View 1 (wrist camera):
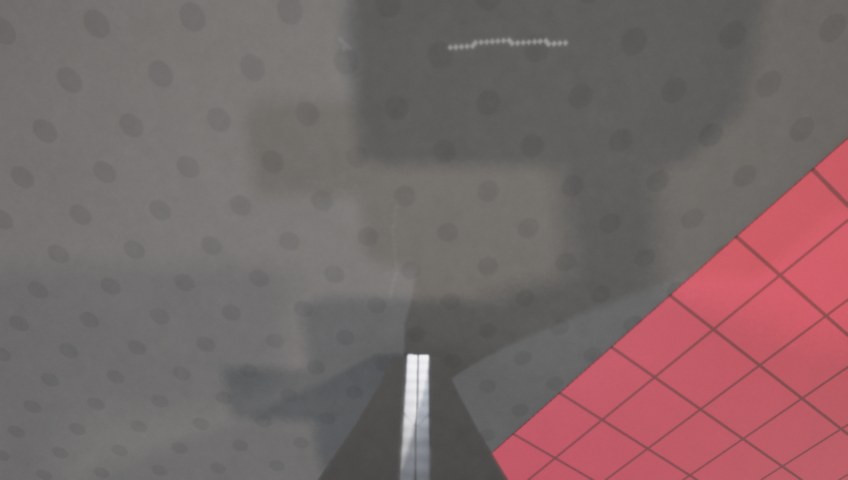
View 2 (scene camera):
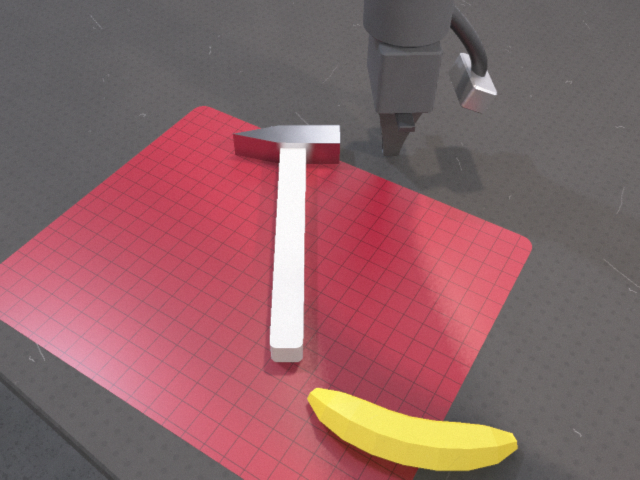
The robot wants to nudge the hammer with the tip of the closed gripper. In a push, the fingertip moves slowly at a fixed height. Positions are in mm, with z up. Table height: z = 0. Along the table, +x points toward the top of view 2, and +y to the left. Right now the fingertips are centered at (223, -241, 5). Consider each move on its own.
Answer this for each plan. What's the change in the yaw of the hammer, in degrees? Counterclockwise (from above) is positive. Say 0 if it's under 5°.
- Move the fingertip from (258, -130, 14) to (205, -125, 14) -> 31
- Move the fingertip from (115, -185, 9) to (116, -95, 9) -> -37
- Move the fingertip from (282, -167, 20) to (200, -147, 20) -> 0
